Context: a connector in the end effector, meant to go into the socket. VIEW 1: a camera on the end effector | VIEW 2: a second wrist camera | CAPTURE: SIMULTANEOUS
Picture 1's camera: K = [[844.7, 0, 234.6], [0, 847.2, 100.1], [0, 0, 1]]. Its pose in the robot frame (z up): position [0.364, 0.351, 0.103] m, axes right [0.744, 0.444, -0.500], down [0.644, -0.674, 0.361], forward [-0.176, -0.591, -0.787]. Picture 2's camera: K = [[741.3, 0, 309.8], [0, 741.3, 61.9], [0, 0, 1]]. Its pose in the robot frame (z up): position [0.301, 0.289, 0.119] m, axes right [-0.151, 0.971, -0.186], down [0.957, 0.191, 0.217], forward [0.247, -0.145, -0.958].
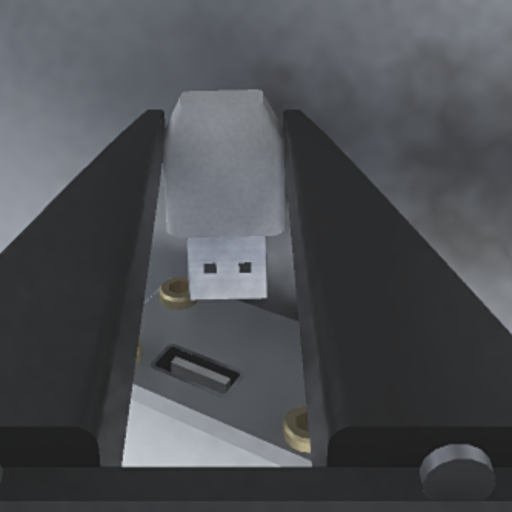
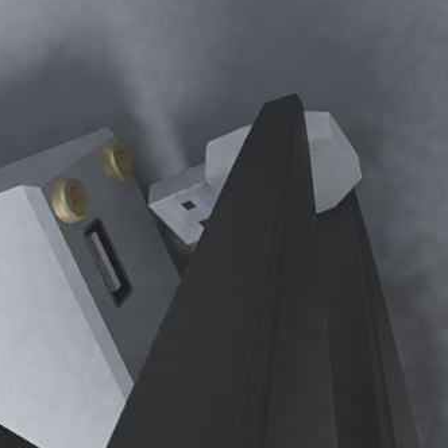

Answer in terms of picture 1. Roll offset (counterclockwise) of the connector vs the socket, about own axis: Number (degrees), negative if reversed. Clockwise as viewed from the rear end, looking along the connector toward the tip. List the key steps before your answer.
Across its tip, its midline runs from [190, 292] to [267, 290]
Matched to the socket, that would run from [196, 281] to [262, 302]
So it's rolled about 30° counterclockwise
Final answer: 30

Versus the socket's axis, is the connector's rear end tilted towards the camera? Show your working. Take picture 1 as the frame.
Tip at [228, 291]
30 mm back along its center line: [222, 112]
If it were straight, that would be at [226, 117]
The difference has a component of 4.7 px away from the camera
At about 3.02 px/mm, that's 4.7 / 3.02 = 1.6 mm
Its rear end leans asin(1.6 / 30) = 3° that way, so its tip points towards the camera
Final answer: no

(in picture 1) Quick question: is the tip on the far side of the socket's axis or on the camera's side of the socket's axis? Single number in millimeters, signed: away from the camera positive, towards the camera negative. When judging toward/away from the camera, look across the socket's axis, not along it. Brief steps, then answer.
Picture 1: tip at [228, 291], socket at [197, 369]
Picture 2: tip at [168, 215], socket at [108, 262]
Let g be the gap along the axis, d the offset away from picture 1's camera, and s the offset to the right in picture 1
s ≈ 5.1 mm
In picture 1 it looks 11.3 mm out along the axis: 0.75 g + 0.67 d - 0.02 s = 11.3
In picture 2 it looks -4.2 mm across the axis (down is positive): -0.77 d + 0.64 s = -4.2
Solving: g = 6.5 mm, d = 9.7 mm
Final answer: 9.7
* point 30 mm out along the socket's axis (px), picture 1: [190, 193]
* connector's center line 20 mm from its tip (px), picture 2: [275, 173]
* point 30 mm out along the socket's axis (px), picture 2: [282, 205]
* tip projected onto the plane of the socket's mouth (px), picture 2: [135, 226]
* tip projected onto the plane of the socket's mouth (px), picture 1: [229, 325]

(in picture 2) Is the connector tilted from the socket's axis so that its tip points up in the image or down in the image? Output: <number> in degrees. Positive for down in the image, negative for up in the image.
3

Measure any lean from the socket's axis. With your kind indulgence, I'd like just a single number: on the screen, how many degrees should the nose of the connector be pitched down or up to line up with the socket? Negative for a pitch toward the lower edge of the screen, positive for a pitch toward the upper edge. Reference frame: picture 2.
+3°

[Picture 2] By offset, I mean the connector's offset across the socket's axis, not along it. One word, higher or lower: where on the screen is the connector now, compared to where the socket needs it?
higher
